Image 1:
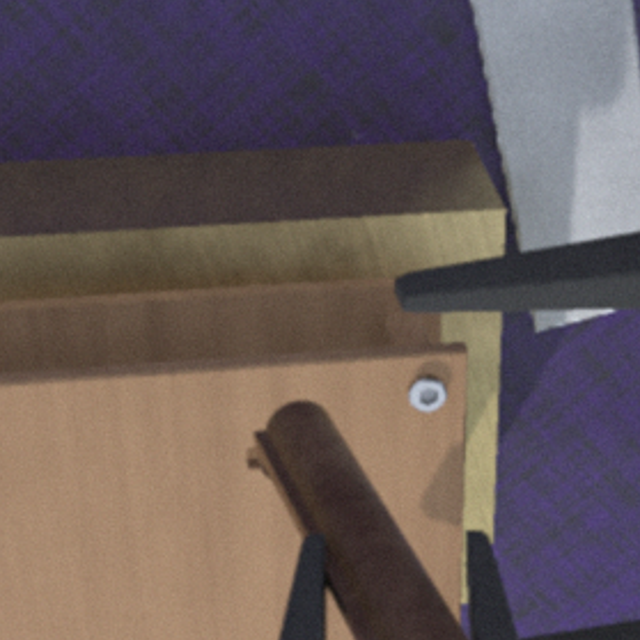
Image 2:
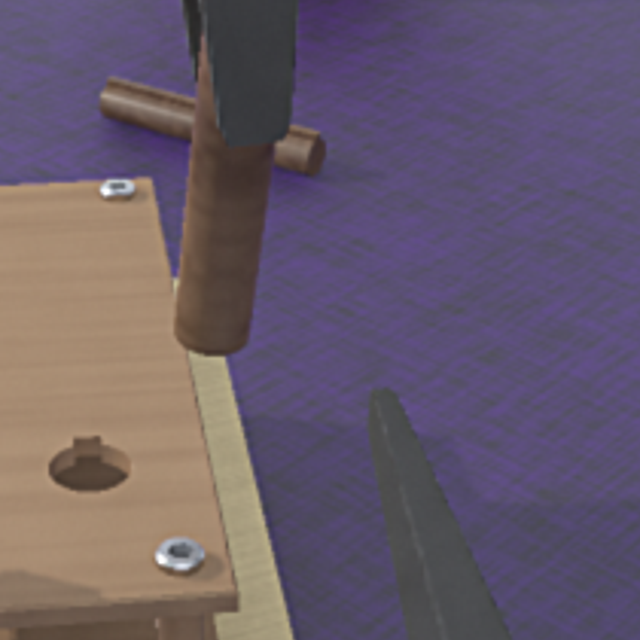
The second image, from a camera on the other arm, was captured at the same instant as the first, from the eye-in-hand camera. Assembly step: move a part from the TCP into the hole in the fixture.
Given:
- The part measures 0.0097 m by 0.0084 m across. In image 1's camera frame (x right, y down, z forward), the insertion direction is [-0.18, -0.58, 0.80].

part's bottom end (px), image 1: (298, 431)
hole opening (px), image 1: (292, 455)
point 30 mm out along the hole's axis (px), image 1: (317, 588)
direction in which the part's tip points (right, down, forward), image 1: [-0.33, -0.50, 0.80]
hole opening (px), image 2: (90, 467)
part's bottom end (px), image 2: (211, 331)
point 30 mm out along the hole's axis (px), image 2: (80, 232)
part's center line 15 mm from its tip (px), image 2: (224, 219)
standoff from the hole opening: 1.68 cm
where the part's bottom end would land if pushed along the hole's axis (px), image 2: (210, 457)
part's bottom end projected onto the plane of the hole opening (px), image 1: (285, 364)
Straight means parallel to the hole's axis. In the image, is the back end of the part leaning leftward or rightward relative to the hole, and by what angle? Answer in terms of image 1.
Rightward, 10°
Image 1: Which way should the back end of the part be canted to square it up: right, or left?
It should be canted left.
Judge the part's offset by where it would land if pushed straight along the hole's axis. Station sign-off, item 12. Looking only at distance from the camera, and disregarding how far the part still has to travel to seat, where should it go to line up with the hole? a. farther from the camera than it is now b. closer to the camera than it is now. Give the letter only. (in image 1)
a
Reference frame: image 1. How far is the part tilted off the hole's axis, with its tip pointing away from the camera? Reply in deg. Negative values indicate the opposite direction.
3
